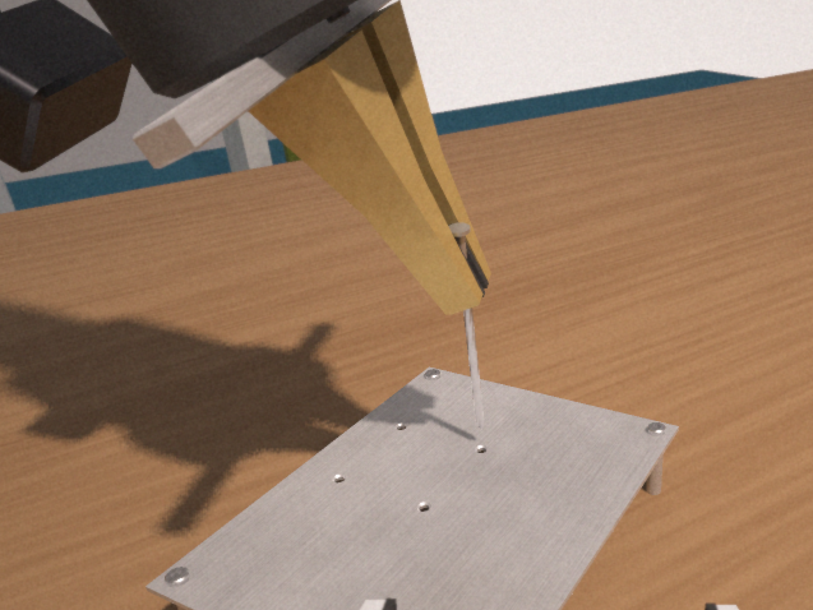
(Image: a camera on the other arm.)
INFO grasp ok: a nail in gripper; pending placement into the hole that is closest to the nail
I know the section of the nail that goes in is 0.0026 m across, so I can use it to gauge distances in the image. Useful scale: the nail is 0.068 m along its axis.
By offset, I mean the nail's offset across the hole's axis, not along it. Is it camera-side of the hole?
No.

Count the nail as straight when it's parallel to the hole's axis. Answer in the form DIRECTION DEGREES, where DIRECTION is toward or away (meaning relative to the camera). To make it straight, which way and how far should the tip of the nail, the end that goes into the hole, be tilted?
toward 8

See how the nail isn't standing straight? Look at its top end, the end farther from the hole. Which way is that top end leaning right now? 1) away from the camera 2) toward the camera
2
